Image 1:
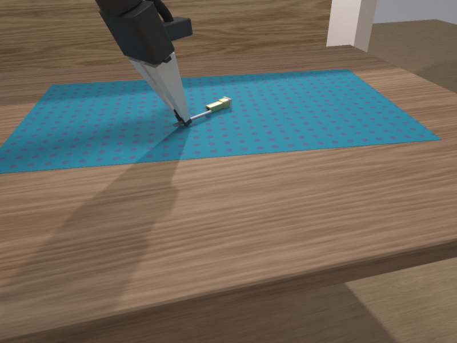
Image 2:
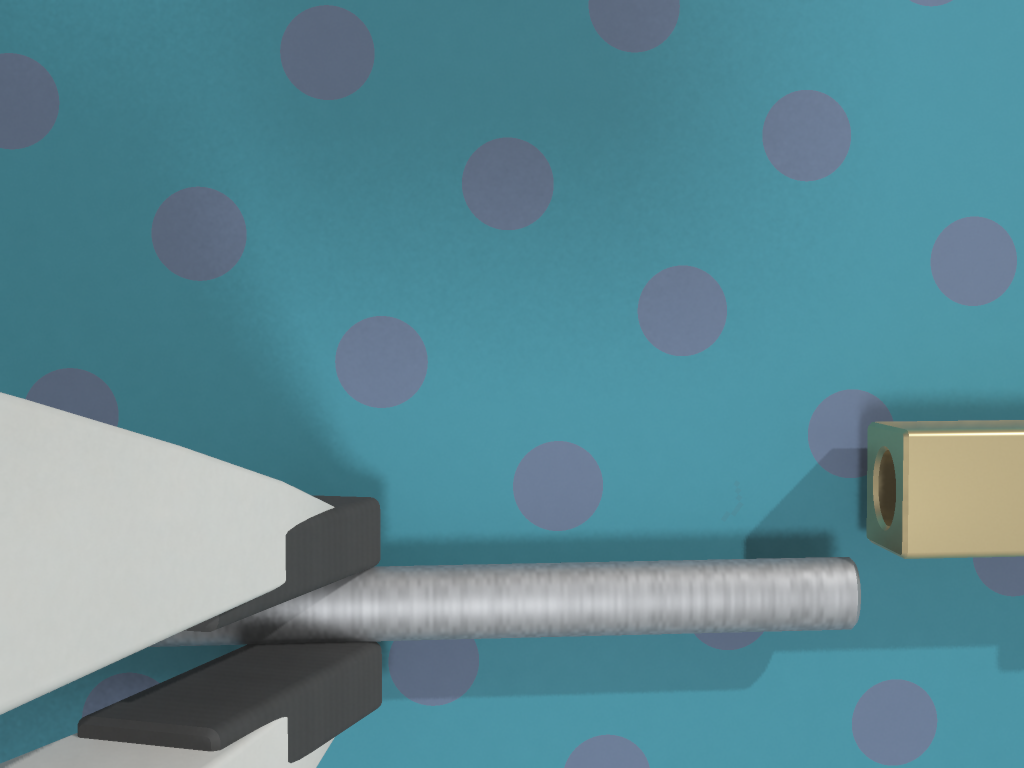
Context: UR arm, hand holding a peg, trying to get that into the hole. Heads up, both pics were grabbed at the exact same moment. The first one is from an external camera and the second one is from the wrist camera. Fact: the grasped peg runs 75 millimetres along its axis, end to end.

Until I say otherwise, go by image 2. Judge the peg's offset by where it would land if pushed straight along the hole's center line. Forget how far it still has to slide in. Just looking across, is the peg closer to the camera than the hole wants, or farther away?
farther away
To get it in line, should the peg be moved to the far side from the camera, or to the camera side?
To the camera side, 2.2 mm.
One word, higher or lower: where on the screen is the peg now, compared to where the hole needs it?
lower
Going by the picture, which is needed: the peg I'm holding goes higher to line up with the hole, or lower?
higher
